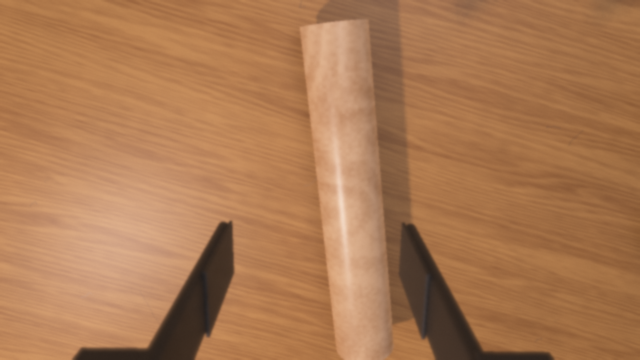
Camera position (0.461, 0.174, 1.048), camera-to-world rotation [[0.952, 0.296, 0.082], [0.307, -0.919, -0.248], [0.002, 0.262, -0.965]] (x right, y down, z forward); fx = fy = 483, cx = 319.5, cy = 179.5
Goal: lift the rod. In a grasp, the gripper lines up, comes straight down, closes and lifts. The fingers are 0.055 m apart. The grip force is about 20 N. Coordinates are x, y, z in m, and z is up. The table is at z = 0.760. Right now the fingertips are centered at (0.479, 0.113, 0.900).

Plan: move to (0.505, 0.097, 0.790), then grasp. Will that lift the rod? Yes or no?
No

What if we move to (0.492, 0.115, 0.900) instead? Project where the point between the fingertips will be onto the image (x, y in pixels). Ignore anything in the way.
(355, 252)

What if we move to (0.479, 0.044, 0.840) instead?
(274, 324)

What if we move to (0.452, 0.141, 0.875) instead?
(267, 131)
